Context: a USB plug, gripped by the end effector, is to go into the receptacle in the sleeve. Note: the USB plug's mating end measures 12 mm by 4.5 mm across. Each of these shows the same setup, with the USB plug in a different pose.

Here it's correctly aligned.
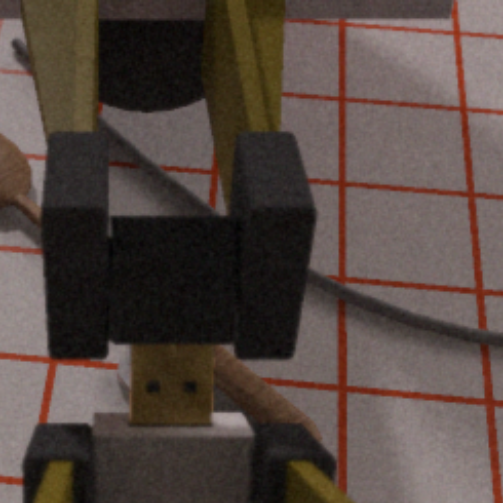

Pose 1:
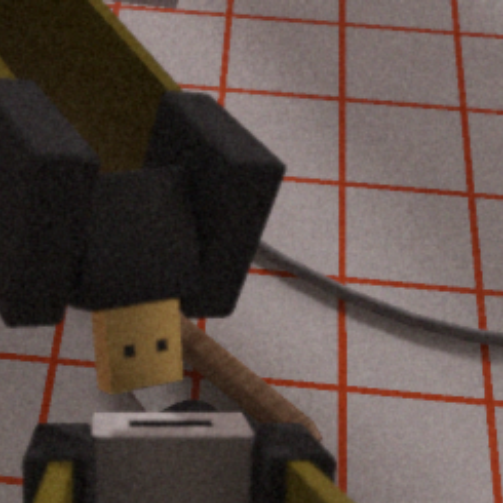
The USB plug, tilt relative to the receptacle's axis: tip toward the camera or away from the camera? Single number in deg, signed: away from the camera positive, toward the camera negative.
2

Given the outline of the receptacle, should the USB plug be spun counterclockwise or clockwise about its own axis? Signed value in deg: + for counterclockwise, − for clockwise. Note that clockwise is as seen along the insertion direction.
-28

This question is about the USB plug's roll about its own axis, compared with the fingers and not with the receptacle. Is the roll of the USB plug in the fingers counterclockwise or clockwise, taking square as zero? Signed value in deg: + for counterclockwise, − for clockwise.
0

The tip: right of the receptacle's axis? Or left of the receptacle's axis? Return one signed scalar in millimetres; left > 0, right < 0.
4.4

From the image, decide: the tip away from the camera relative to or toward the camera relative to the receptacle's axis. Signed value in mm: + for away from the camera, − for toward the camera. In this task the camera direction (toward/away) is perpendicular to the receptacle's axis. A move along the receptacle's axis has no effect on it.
-1.9
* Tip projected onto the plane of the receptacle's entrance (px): [140, 426]
